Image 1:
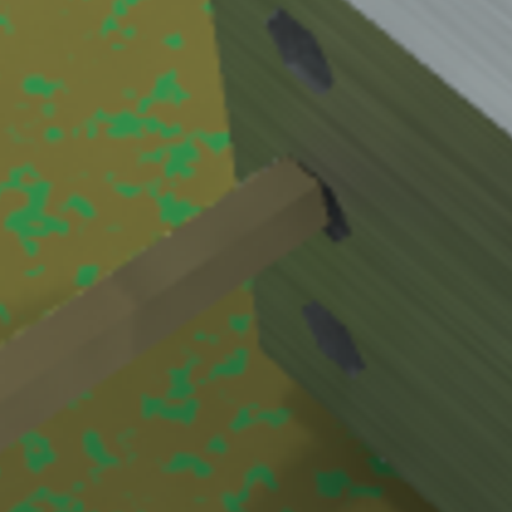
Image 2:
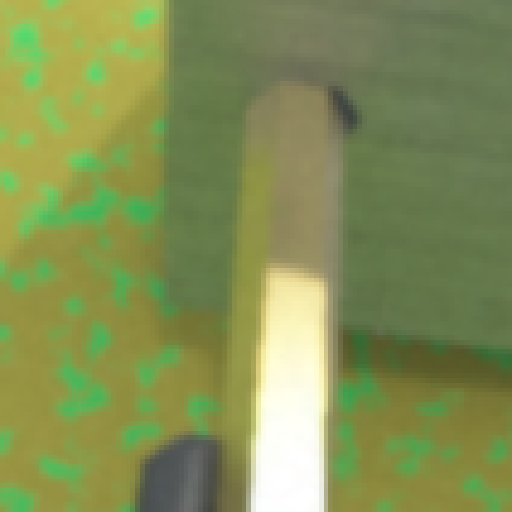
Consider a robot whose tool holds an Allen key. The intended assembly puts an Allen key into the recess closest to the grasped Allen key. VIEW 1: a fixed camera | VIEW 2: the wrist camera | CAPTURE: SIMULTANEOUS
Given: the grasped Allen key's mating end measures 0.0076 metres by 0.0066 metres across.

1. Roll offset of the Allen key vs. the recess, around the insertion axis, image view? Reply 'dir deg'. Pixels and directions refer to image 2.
cw 7.9
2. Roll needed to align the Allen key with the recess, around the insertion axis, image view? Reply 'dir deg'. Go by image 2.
ccw 7.9
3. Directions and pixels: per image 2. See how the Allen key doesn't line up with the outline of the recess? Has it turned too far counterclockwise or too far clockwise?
clockwise
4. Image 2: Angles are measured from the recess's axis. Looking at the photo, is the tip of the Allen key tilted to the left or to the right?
To the left.
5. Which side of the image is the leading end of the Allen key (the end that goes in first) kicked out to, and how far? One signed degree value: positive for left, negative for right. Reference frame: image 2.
4.1°
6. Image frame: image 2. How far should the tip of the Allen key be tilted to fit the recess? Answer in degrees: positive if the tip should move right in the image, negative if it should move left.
+4.1°
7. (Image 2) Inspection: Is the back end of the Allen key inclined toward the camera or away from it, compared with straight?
The back end is inclined 8.9° toward the camera.
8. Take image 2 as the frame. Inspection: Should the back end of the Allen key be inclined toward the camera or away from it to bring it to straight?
The back end should be inclined 8.9° away from the camera.
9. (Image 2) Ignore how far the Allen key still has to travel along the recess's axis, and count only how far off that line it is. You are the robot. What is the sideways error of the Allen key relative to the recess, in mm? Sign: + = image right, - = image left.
-1.2 mm
